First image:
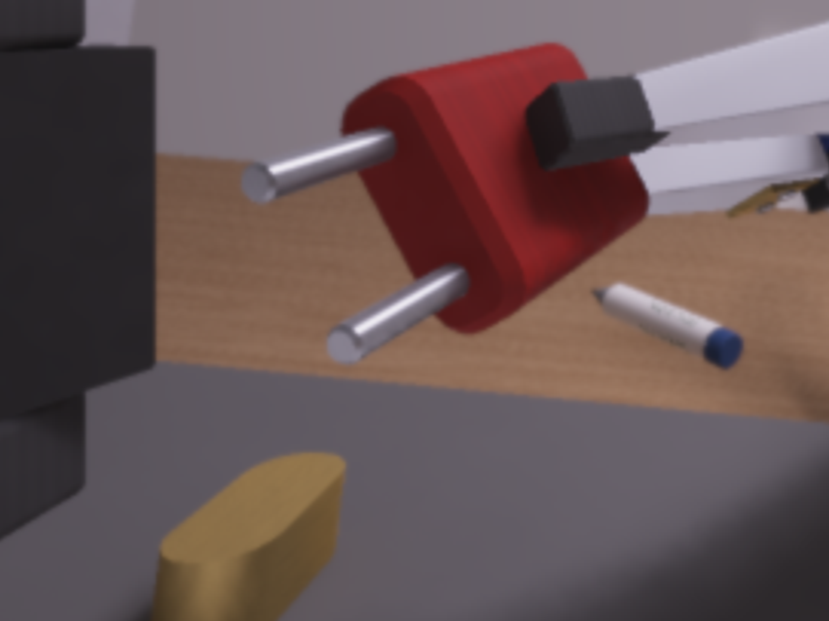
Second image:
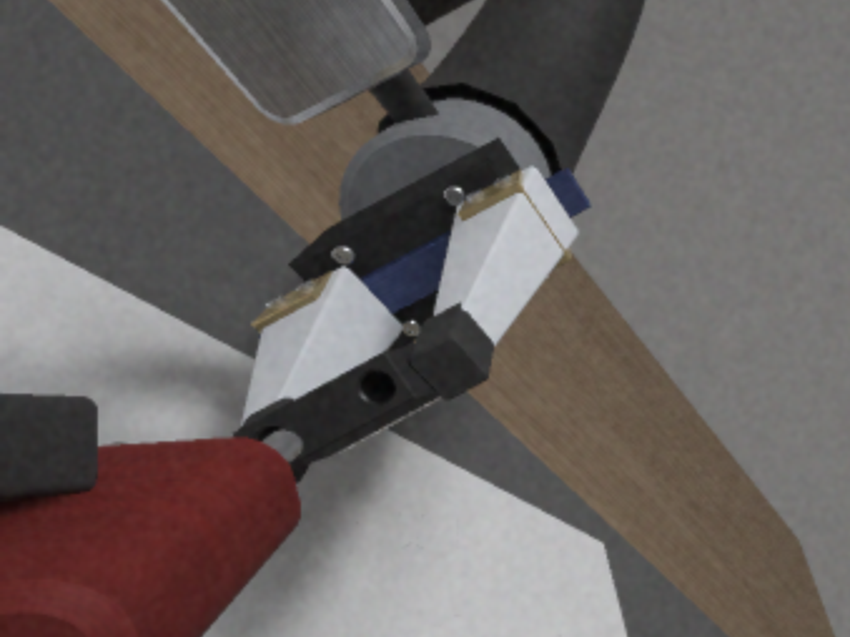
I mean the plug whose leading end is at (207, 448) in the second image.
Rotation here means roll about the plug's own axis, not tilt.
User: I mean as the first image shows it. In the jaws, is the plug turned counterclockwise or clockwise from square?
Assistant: Clockwise
